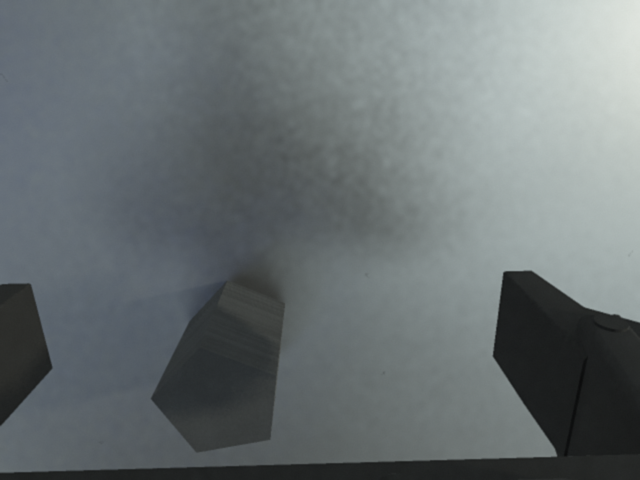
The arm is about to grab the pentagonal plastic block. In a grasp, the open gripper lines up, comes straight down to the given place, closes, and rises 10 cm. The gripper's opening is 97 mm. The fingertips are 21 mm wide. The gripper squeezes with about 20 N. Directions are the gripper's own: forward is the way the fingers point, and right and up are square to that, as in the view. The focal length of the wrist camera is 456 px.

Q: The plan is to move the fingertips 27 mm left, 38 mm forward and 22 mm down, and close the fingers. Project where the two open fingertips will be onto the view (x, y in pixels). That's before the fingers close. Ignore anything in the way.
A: (39, 327) and (355, 319)

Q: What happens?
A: It's held firmly, and lifts cleanly.

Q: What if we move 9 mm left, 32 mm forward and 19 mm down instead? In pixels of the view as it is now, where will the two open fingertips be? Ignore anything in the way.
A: (86, 330) and (418, 321)

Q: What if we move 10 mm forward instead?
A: (67, 304) and (480, 294)
